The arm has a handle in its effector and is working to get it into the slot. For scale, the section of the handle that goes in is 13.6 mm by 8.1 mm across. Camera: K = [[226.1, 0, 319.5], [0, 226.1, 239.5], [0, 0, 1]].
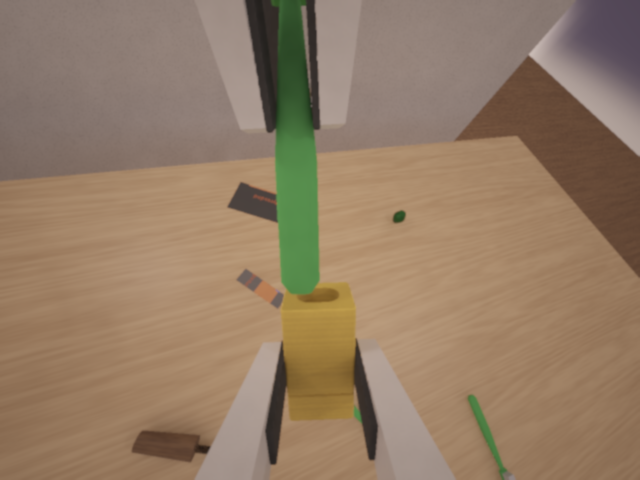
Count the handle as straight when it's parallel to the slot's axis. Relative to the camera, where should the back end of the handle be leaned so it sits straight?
Toward the camera
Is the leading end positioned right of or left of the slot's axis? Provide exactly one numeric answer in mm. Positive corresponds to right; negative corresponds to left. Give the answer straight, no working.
-6.2
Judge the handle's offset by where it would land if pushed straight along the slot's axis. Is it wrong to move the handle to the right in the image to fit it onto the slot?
No
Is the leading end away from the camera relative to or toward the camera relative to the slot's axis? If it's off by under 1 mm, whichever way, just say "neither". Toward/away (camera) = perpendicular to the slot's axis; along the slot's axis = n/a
Toward
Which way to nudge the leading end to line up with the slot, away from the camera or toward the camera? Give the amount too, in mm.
3.6 mm away
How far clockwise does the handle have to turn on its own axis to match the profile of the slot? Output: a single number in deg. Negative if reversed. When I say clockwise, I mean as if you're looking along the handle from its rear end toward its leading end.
0.0
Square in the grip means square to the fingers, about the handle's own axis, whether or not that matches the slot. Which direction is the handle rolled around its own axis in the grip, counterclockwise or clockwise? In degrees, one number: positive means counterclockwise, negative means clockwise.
0.2
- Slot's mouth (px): [318, 294]
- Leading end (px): [300, 291]
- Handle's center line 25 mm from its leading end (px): [298, 220]
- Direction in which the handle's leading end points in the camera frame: [0.02, 0.98, 0.17]
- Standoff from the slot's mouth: 3.6 mm
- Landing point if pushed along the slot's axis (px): [301, 300]
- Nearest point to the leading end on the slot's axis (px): [317, 285]
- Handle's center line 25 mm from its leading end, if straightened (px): [297, 222]
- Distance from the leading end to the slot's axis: 7.2 mm
